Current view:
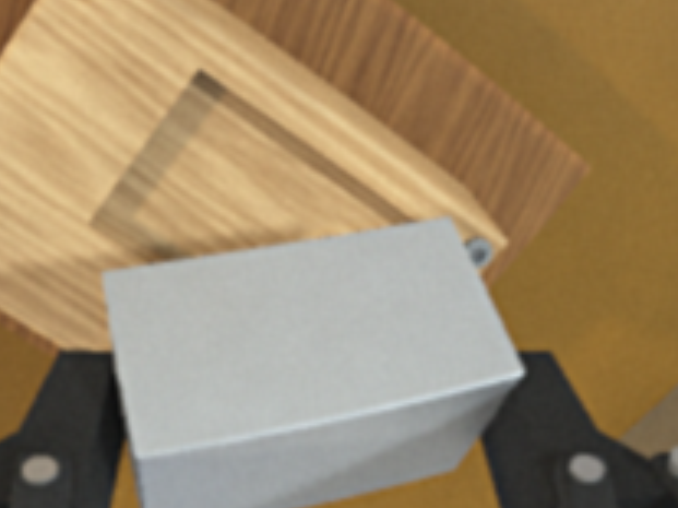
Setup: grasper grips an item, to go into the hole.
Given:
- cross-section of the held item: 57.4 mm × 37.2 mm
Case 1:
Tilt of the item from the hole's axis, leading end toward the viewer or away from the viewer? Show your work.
If it were straight, the item would be seen about 29° from end-on
It's seen about 59° from end-on
Its rear end leans 59 - 29 = 30° away from the viewer, so its leading end points toward the viewer
So: toward
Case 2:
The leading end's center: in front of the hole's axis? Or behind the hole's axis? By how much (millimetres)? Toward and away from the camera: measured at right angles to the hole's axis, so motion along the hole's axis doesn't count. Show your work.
Leading end at (273, 307), hole at (265, 231)
Gap along the axis ≈ 21.3 mm
Pushed straight in, it lands at (266, 254)
Its miss has a component of 23.2 px away from the viewer
Scale that way ≈ 4.62 px/mm
Offset = 23.2 / 4.62 = 5.0 mm
So: 5.0 mm behind
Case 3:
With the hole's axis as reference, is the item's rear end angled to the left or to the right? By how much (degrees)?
8 degrees right
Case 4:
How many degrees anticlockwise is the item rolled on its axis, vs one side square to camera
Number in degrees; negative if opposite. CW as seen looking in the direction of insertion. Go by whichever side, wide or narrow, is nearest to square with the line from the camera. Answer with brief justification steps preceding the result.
Across its leading end, its midline runs from (112, 333) to (421, 279)
Square to the camera, that would run from (119, 353) to (426, 257)
So it's rolled about 15° clockwise
So: -15
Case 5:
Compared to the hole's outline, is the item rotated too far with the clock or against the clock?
against
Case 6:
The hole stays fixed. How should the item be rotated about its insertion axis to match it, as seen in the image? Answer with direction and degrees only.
clockwise 37 degrees
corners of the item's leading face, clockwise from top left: (104, 271), (446, 216), (400, 331), (118, 383)
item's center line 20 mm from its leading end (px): (304, 407)
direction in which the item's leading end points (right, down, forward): [-0.22, -0.74, 0.64]
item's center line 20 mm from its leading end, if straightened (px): (282, 370)
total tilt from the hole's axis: 31 degrees
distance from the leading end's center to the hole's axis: 5.0 mm
